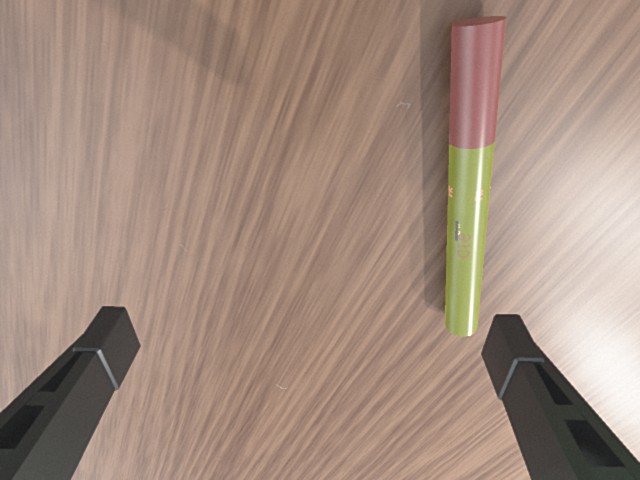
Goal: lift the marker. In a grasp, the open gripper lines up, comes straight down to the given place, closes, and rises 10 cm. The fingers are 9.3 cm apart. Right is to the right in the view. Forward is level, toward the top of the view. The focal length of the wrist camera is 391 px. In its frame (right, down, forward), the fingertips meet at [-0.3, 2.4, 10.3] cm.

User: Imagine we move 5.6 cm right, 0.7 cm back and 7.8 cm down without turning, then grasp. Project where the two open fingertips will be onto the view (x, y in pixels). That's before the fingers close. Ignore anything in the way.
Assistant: [339, 207] and [555, 210]

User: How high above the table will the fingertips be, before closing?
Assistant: 0.4 cm

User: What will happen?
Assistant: It's held firmly, and lifts cleanly.
